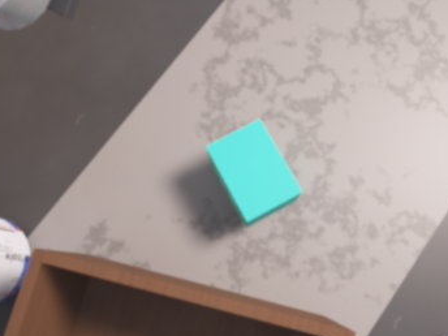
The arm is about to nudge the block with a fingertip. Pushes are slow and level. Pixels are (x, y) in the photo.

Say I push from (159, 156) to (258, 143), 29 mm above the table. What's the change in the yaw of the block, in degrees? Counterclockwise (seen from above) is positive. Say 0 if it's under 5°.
-47
